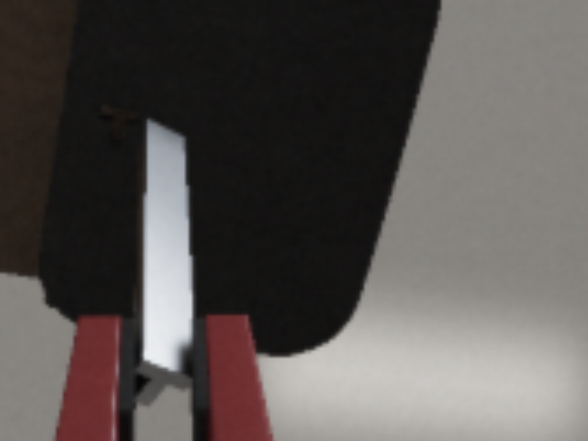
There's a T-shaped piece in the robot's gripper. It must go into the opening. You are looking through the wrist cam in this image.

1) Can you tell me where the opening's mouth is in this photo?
(118, 127)
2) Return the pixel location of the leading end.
(154, 143)
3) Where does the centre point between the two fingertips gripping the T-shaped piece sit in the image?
(163, 344)
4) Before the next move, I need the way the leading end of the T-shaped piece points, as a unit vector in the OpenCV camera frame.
[0.05, -0.48, 0.87]
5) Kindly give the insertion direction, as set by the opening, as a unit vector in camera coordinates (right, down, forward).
[0.04, -0.33, 0.94]
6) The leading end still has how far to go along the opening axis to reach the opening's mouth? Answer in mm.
25 mm
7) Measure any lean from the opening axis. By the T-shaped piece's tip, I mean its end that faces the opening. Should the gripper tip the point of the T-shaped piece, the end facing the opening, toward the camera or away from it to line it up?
Away from it
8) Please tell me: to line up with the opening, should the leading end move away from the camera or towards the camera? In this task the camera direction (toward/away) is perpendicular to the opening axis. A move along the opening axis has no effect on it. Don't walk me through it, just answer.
away
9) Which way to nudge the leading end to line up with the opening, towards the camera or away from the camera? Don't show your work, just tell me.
away
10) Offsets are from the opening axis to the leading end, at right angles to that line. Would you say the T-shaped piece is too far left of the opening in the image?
No
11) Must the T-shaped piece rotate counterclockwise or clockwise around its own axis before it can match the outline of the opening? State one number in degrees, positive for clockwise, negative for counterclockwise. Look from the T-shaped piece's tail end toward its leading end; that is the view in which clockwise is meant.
-20
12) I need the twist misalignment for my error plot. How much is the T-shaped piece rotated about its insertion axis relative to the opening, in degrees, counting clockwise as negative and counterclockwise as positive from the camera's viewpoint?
-20°
